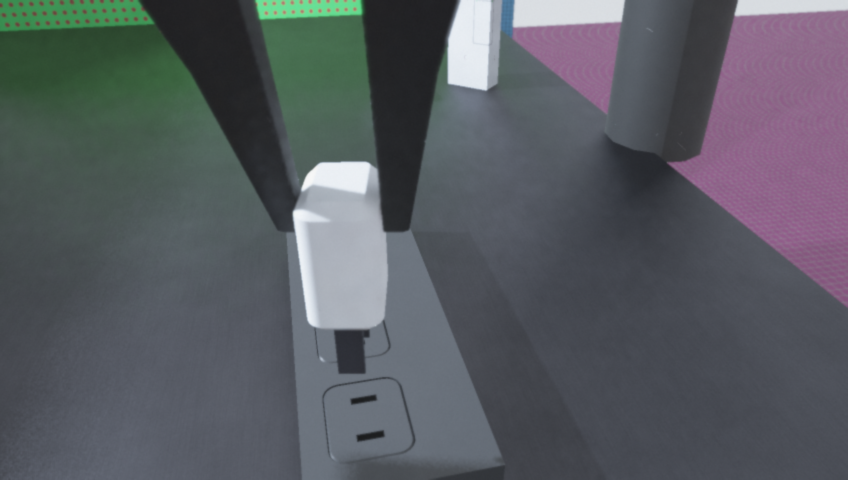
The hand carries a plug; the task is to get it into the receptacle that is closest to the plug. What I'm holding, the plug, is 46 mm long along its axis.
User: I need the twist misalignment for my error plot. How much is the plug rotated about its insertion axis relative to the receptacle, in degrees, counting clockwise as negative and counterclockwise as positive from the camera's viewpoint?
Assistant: -12°
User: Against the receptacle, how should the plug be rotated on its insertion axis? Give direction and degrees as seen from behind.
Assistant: Anticlockwise 12°
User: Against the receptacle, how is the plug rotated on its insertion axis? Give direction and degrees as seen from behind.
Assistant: Clockwise 12°
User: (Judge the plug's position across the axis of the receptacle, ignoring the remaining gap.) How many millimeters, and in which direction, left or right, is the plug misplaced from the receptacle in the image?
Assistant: 1.7 mm, left
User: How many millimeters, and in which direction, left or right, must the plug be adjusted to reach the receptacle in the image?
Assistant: 1.7 mm, right
